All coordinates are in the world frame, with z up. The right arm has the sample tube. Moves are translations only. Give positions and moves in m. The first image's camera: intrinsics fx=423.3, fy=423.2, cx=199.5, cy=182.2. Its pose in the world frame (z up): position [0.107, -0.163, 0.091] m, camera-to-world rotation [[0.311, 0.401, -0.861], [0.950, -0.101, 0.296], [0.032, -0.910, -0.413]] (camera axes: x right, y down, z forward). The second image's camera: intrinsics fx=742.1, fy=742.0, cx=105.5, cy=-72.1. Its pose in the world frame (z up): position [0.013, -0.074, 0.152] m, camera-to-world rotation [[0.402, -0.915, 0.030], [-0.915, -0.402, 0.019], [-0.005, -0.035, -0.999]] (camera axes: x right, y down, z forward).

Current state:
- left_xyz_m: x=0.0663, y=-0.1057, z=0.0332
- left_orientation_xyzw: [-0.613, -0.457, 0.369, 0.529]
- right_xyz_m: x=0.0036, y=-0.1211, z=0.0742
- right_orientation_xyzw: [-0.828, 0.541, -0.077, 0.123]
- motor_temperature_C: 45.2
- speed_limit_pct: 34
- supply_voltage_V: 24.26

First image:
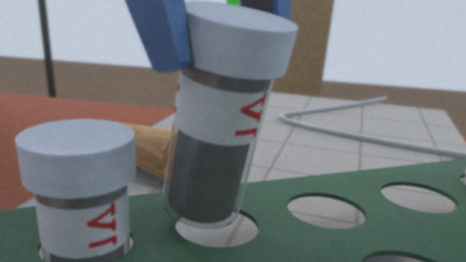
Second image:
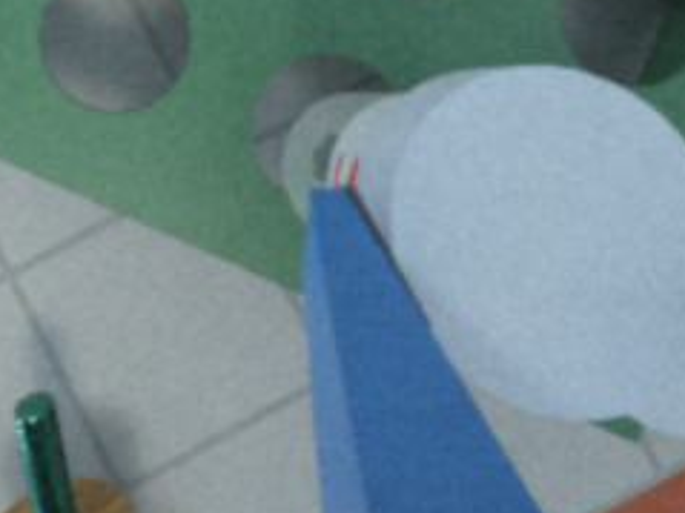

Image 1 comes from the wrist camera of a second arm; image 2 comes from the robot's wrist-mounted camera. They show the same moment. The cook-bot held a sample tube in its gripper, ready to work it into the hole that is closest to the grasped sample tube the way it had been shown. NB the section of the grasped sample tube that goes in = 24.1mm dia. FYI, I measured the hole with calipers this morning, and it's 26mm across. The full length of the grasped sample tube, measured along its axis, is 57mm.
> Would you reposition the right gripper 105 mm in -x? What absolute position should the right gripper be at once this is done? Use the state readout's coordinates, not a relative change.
x=-0.1014, y=-0.1211, z=0.0742

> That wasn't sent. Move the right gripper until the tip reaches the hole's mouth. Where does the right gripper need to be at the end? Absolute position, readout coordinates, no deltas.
x=0.0069, y=-0.1165, z=0.0693

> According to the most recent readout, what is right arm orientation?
[-0.828, 0.541, -0.077, 0.123]
